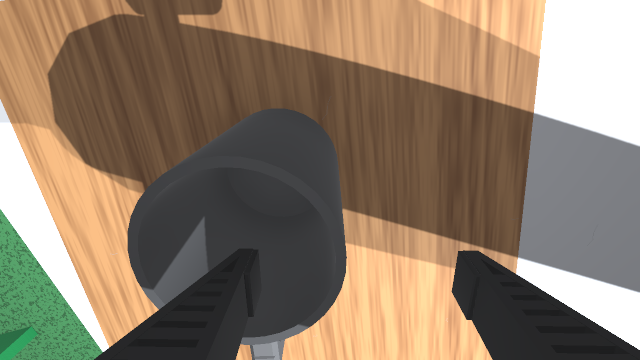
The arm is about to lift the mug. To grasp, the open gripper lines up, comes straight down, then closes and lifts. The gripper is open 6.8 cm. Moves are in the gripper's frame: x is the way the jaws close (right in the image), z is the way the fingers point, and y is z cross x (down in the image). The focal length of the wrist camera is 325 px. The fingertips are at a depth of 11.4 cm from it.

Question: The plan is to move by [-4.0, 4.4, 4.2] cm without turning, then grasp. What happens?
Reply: It's held firmly, and lifts cleanly.

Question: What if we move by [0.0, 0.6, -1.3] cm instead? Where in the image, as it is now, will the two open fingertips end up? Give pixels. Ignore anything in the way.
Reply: [253, 308] and [466, 311]

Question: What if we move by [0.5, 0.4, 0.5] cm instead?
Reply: [276, 269] and [460, 271]

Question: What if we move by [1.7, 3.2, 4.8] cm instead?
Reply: [314, 267] and [445, 268]

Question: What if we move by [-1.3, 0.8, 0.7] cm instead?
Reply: [231, 275] and [409, 277]

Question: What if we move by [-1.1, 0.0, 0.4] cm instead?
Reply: [231, 262] and [418, 264]

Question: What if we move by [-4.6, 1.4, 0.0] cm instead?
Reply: [140, 299] and [323, 301]
